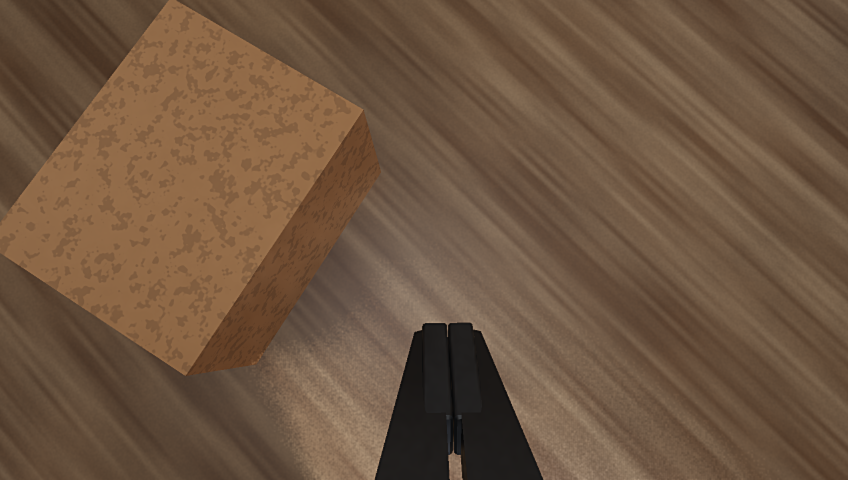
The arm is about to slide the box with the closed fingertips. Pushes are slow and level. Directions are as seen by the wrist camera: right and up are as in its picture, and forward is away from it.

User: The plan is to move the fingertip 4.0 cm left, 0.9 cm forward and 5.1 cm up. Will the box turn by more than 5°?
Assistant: Yes
